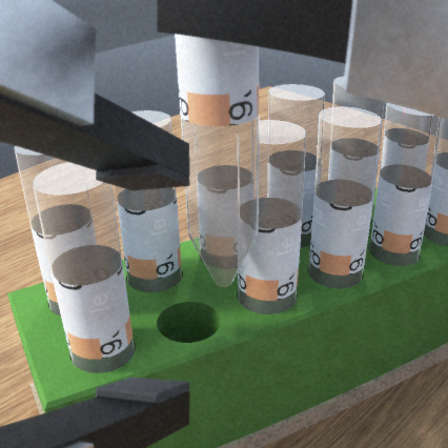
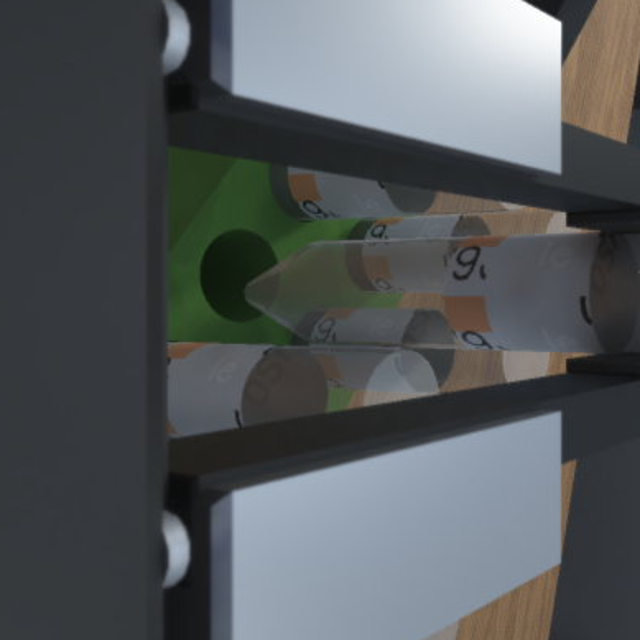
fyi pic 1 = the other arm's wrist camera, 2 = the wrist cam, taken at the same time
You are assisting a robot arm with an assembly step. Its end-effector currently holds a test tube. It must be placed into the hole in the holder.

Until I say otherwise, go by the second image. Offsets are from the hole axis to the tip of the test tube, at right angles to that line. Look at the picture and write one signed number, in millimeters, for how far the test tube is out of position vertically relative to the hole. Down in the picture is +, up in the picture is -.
+4.2 mm
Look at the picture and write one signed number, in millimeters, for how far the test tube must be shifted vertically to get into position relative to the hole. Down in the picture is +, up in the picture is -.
-4.2 mm
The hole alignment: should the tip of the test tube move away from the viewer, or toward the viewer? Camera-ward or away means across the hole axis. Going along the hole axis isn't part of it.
Away
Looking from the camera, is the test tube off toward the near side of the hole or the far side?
Near side
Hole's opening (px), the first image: (188, 321)
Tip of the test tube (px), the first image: (223, 282)
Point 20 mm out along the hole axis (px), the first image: (185, 276)
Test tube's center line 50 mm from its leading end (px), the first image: (220, 145)
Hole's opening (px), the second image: (242, 275)
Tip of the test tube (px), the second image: (255, 293)
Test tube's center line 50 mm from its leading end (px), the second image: (436, 292)
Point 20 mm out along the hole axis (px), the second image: (302, 274)
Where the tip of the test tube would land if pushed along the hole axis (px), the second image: (197, 293)
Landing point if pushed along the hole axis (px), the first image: (224, 323)
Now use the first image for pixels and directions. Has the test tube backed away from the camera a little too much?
No
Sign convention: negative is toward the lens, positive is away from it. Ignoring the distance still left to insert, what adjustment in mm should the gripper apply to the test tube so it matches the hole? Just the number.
2.0
